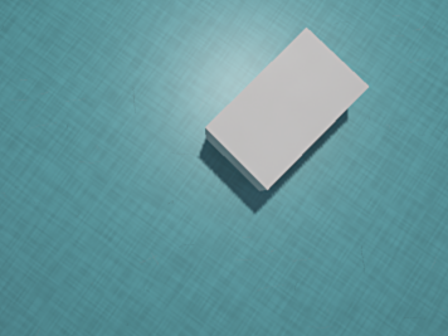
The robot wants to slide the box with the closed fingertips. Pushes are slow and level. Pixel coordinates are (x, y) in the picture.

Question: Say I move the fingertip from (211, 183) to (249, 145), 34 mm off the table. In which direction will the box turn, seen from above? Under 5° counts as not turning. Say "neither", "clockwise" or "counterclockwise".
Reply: neither
